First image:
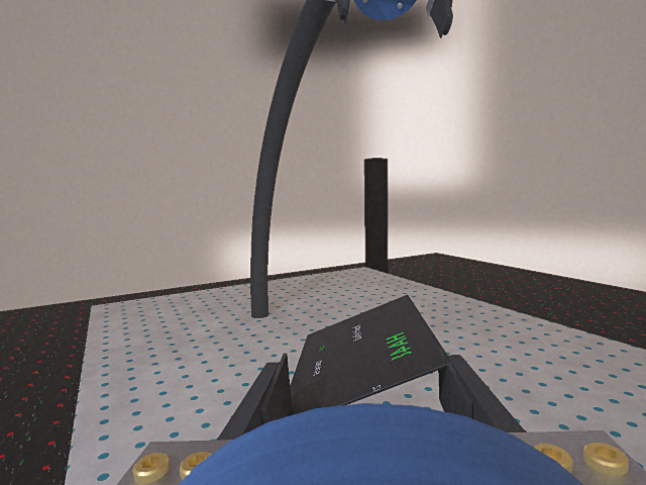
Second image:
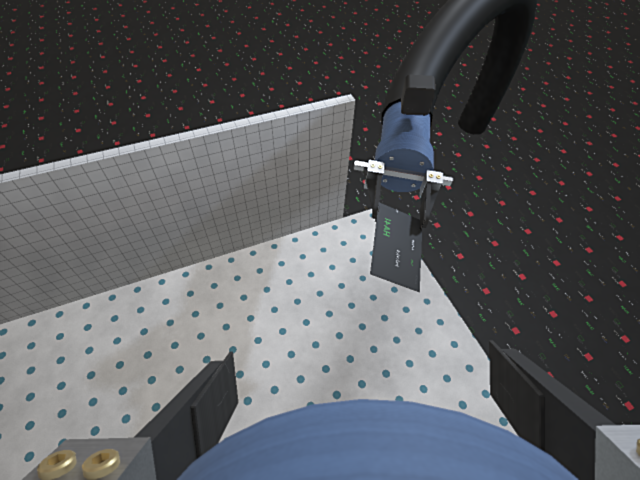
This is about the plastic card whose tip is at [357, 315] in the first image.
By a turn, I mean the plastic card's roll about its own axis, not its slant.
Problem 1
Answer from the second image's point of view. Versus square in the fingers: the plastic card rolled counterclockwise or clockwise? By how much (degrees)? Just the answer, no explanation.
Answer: 19.4° clockwise
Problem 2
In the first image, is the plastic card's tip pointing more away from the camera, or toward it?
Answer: Away
